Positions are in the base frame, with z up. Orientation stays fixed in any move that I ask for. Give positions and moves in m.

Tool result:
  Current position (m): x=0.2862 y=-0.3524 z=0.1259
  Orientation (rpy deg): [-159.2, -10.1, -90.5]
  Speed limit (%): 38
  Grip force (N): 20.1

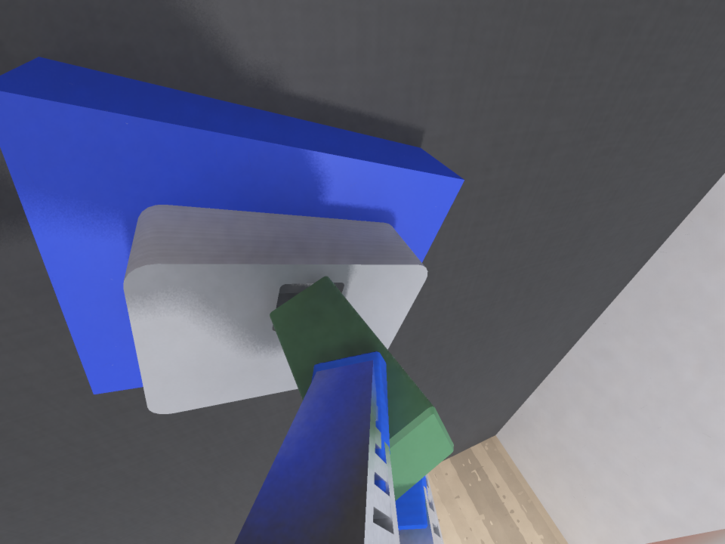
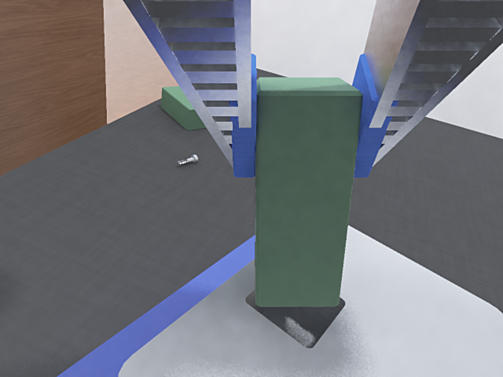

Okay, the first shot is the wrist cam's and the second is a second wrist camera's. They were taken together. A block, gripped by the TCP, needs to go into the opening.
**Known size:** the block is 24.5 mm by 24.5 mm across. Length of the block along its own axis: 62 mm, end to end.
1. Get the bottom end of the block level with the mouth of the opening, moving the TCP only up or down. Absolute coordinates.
x=0.2862 y=-0.3524 z=0.1192

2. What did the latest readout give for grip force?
20.1 N

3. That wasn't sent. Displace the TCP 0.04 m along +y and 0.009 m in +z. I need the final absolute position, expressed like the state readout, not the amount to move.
x=0.2862 y=-0.3124 z=0.1349
